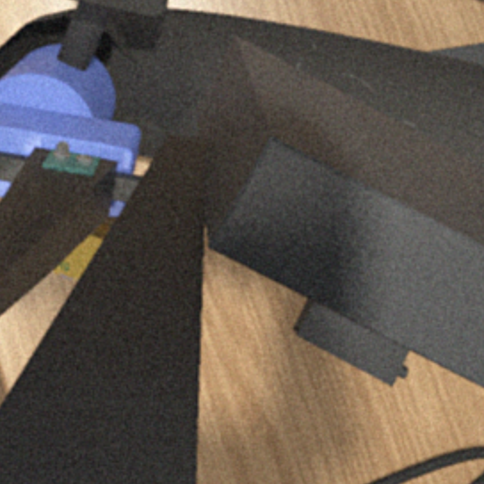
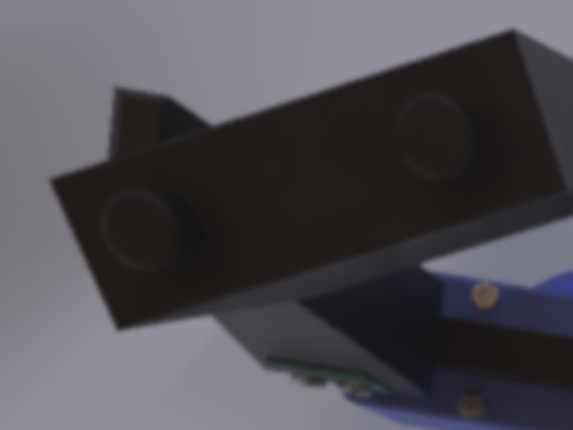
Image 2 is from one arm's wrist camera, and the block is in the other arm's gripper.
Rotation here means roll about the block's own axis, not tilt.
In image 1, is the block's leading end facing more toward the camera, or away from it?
Away
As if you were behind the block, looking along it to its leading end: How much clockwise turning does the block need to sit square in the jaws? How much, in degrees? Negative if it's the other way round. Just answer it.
-25
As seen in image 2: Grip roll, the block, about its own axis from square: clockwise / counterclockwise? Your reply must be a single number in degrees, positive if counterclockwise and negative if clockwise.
25
